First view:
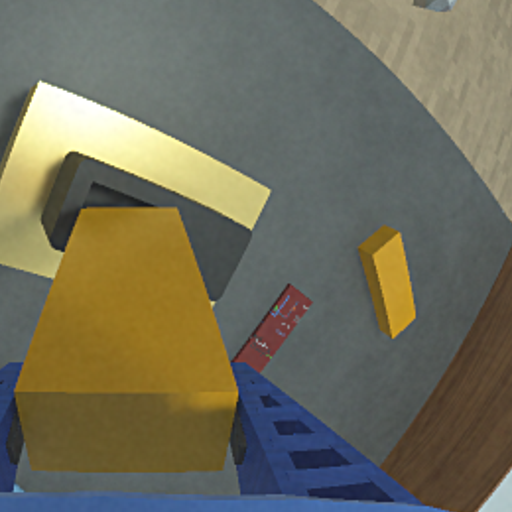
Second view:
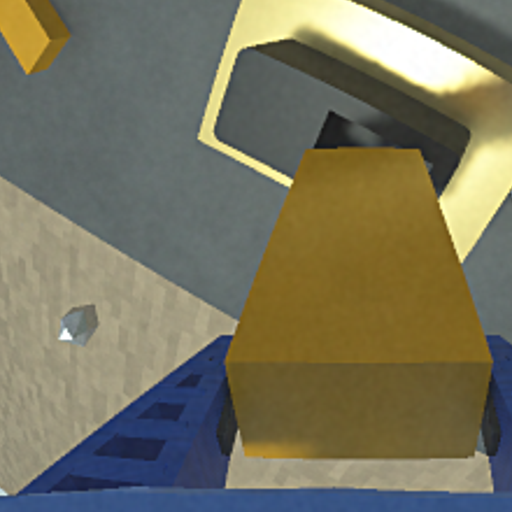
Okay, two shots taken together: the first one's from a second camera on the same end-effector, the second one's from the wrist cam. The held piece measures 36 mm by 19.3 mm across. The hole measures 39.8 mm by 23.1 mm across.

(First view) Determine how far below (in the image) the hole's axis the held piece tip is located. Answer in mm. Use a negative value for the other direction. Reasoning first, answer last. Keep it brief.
Tip at (129,231), hole at (125,224)
Gap along the axis ≈ 12.0 mm
Pushed straight in, it lands at (121,223)
Its miss has a component of 0.6 px up in the image
Scale that way ≈ 2.33 px/mm
Offset = 0.6 / 2.33 = 0.3 mm
Answer: -0.3

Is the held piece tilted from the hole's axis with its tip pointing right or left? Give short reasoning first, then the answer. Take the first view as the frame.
Tip at (129,231)
50 mm back along its center line: (128,287)
If it were straight, that would be at (179,280)
The difference has a component of 48.3 px left
At about 3.36 px/mm, that's 48.3 / 3.36 = 14.4 mm
Its back end leans asin(14.4 / 50) = 17° that way, so its tip points right
Answer: right

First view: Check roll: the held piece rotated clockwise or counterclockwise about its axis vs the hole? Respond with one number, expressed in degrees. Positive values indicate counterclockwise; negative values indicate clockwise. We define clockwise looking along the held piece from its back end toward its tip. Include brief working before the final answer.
Across its tip, its midline runs from (82,232) to (176,232)
Matched to the hole, that would run from (86,213) to (171,250)
So it's rolled about 25° counterclockwise
Answer: +25
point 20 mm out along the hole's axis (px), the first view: (140,237)
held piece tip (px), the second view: (362,176)
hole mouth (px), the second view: (367,164)
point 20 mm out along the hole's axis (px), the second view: (348,183)
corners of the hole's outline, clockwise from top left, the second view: (329,109), (433,165), (403,218), (305,165)
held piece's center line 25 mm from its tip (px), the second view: (362,203)
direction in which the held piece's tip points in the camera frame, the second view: [0.00, -0.53, 0.85]
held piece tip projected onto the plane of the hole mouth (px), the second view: (372,165)

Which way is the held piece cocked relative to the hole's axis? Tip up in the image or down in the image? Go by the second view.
down

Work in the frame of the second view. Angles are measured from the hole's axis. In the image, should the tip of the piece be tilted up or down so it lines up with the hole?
up
